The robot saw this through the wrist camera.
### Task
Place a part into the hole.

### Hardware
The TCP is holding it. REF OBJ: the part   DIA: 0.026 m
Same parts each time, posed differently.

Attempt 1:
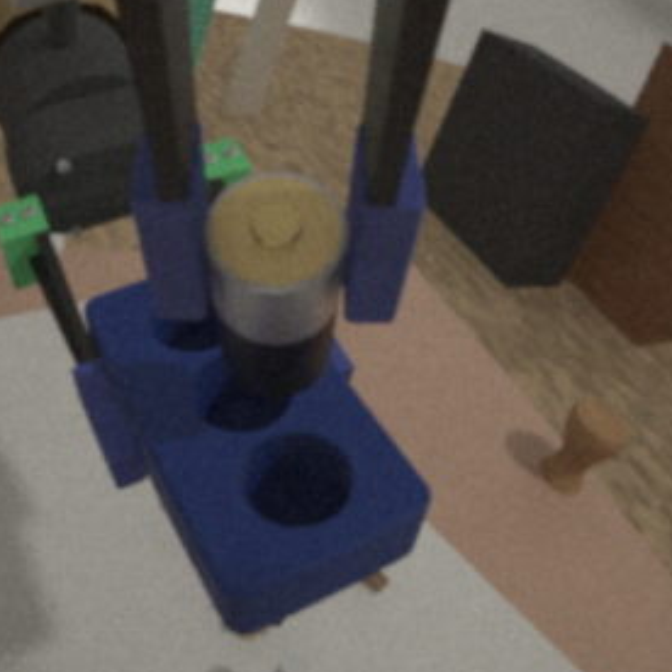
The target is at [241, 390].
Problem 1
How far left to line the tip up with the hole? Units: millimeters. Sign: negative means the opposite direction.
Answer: 9.1
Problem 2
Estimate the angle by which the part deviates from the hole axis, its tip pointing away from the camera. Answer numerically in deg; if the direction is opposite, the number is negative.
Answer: 17
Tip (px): [276, 347]

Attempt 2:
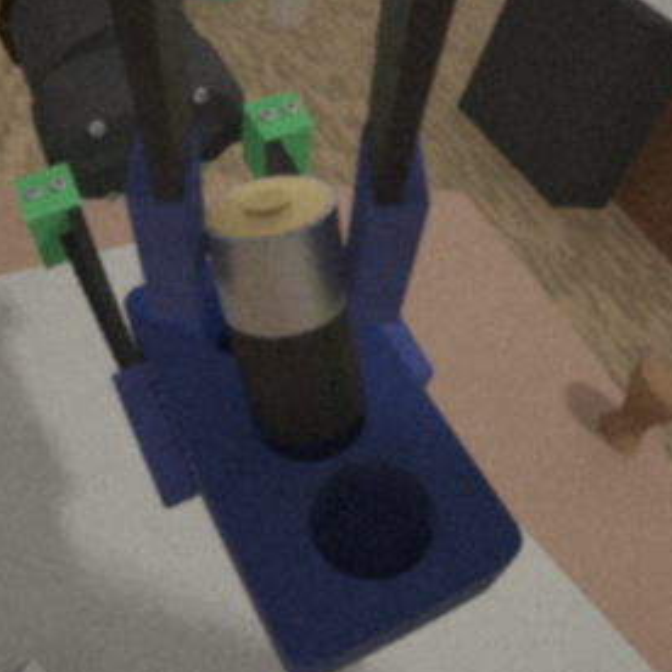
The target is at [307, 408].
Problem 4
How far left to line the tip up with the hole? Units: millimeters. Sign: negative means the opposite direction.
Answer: 0.1
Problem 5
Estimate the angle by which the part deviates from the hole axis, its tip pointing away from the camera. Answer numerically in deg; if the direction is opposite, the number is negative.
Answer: -17
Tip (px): [308, 403]

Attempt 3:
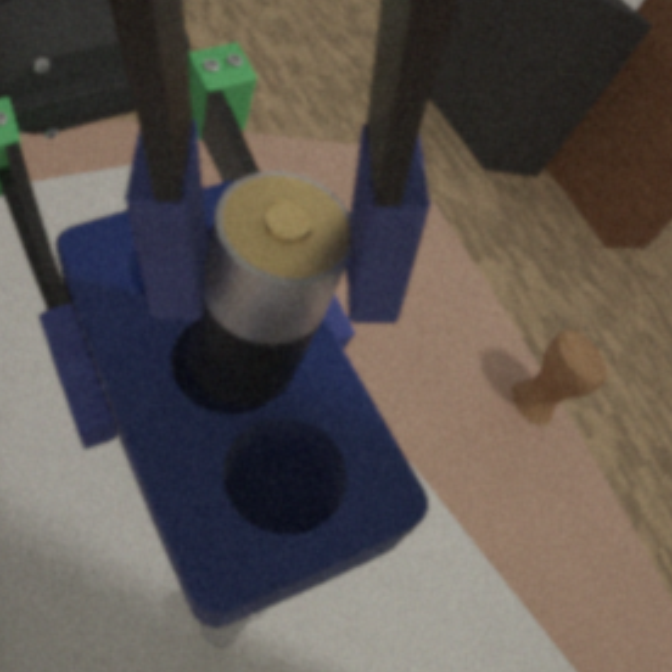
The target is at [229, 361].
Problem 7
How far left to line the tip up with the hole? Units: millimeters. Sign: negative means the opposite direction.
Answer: 3.0
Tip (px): [242, 356]

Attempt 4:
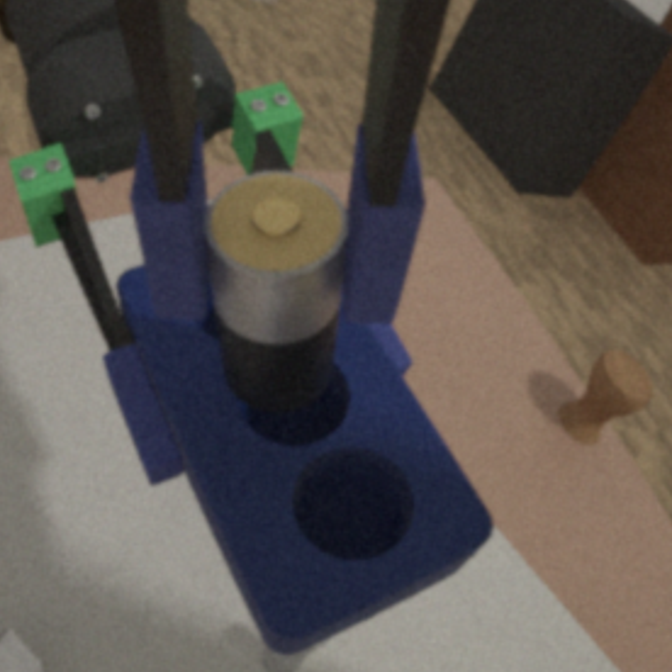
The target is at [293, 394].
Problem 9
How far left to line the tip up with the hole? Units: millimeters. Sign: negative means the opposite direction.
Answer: -4.5
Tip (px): [277, 364]

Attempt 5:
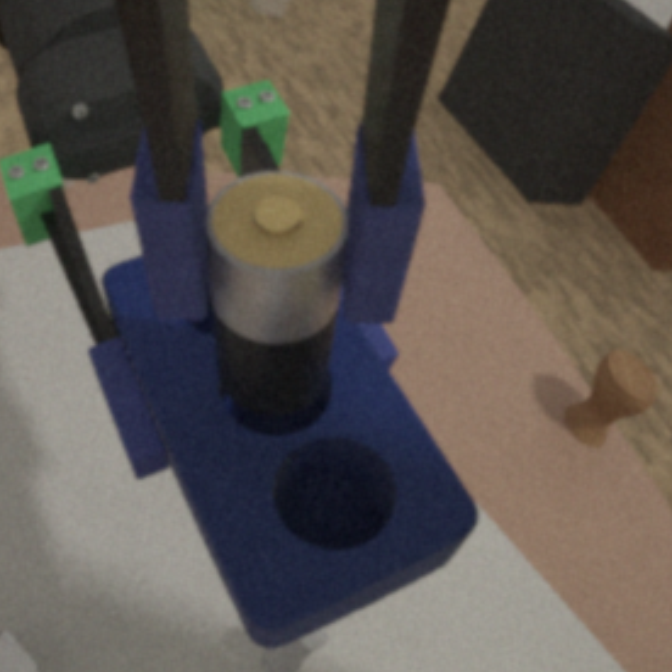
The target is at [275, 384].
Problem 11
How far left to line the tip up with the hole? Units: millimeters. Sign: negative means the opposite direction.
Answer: -0.6
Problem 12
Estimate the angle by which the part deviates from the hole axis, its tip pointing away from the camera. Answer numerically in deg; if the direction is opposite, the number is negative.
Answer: 0
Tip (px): [273, 367]

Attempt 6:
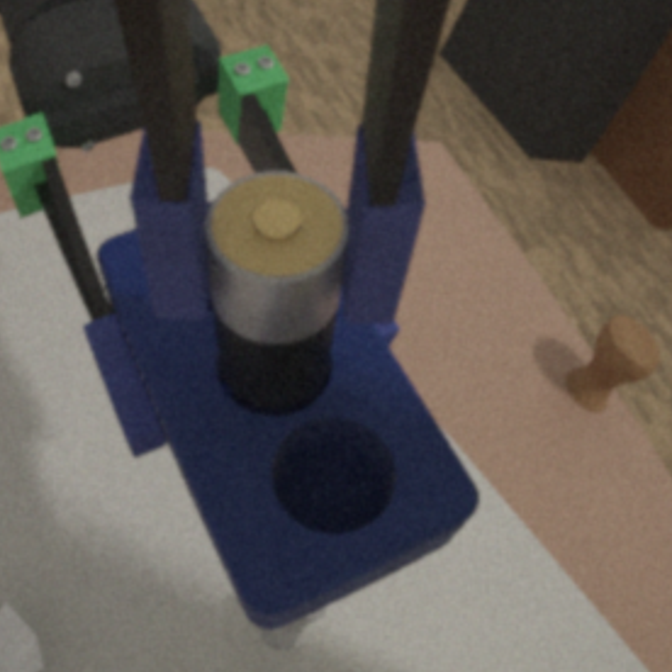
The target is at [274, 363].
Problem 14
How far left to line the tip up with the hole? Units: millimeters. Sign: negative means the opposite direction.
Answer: 0.0
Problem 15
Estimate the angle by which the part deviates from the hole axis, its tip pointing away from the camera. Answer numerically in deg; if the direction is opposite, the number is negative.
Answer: 0
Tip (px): [274, 358]

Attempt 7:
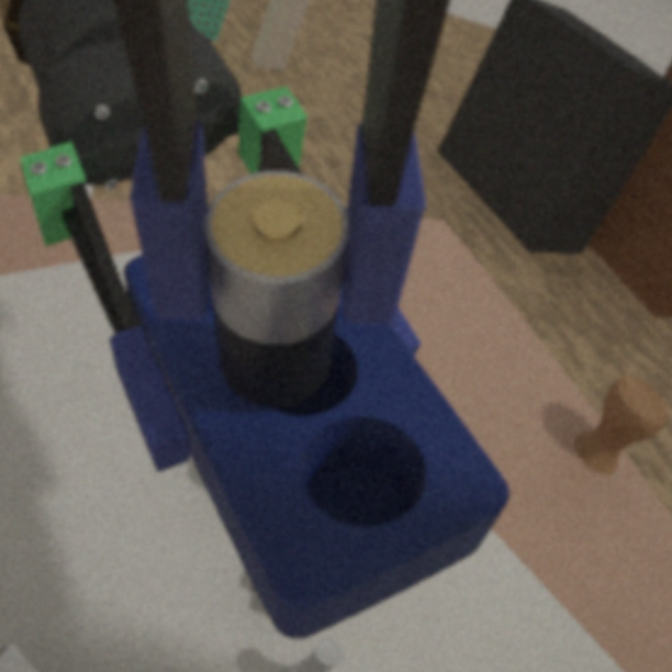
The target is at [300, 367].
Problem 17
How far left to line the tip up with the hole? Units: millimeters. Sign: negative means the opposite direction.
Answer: -6.5
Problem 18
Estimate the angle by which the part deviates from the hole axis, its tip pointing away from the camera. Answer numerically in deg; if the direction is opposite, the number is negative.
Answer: 8
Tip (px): [274, 358]

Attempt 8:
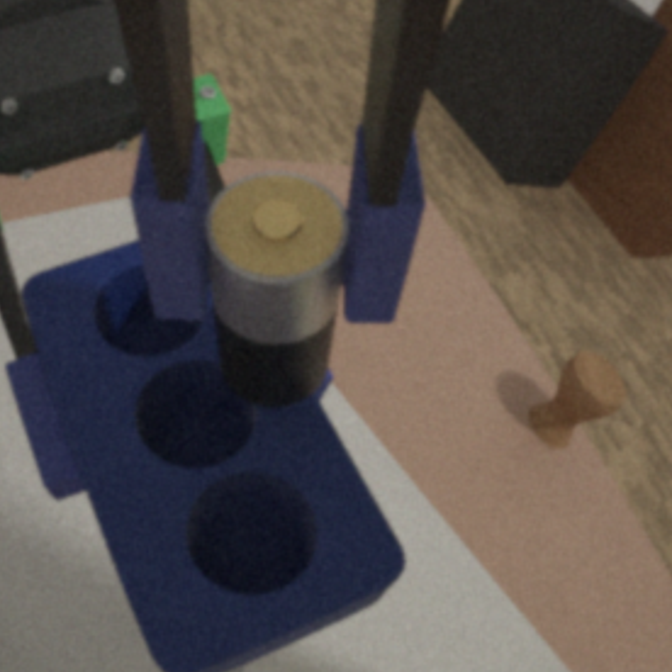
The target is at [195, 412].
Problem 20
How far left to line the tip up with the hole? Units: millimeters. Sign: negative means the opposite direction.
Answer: 18.1
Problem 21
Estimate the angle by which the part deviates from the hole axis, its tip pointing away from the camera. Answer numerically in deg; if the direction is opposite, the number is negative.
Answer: 1
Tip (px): [274, 358]
